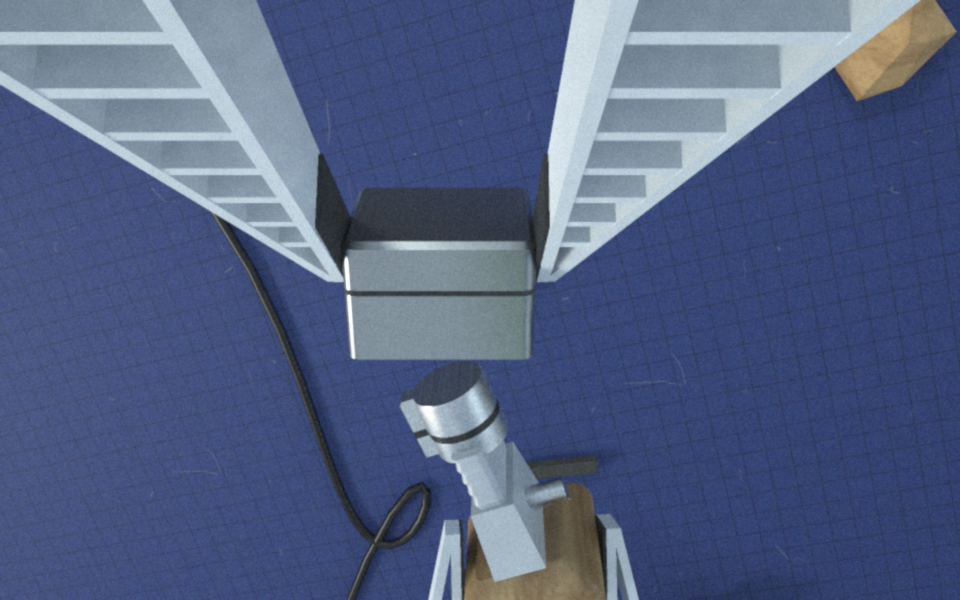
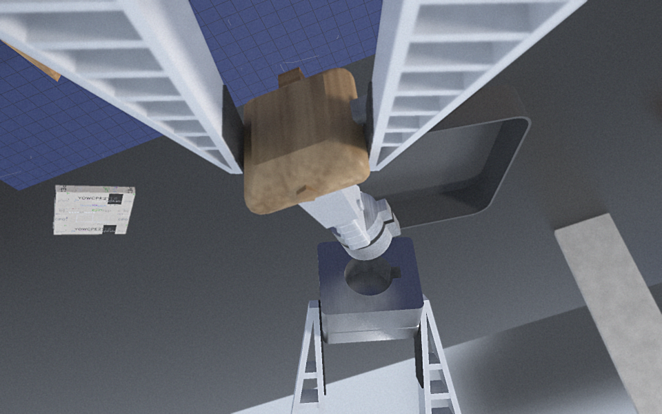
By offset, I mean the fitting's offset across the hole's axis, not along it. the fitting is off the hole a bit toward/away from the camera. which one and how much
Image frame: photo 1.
away, 3 mm
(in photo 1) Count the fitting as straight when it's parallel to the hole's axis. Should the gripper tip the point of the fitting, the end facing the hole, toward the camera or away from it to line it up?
Toward the camera
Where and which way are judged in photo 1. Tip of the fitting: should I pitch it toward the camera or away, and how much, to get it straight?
Toward, 2°
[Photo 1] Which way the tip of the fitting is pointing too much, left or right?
It points too much to the left.
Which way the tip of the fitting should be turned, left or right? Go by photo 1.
It should be turned to the right.
